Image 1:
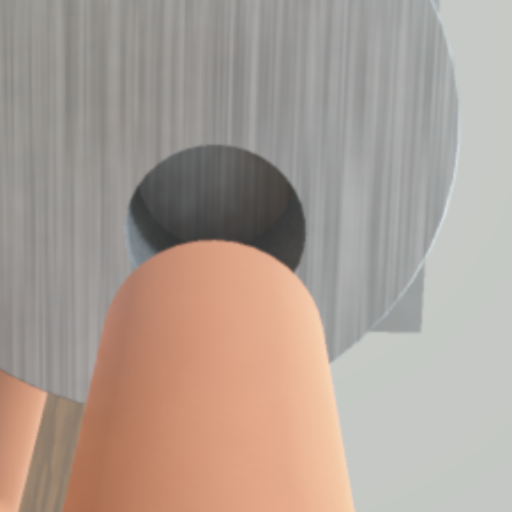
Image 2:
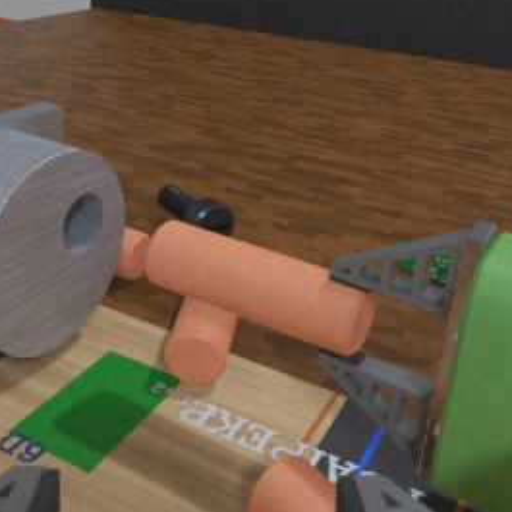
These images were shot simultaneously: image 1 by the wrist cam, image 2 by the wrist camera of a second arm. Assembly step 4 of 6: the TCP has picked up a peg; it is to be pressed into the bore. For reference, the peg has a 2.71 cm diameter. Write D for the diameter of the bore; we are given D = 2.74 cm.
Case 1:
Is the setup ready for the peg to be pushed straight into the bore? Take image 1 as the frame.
Yes. It's lined up and straight, so slide it straight in.
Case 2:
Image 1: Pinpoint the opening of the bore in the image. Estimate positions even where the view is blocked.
[215, 232]
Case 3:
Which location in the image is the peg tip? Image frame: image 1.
[212, 340]
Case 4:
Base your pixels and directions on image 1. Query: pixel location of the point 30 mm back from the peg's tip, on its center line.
[210, 453]
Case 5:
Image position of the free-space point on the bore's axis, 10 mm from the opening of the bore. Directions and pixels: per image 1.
[214, 254]
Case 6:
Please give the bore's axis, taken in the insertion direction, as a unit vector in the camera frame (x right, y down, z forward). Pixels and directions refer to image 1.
[0.01, -0.22, 0.98]
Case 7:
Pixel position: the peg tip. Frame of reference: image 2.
[161, 250]
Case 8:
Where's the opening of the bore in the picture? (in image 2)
[83, 223]
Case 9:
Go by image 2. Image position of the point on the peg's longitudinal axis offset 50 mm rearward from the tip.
[270, 288]
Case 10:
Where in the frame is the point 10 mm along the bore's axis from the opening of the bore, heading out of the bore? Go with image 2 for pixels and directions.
[101, 229]
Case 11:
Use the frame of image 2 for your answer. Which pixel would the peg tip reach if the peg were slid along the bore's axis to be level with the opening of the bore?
[83, 223]
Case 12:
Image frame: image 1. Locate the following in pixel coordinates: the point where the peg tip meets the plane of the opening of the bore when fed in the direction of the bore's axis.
[215, 232]
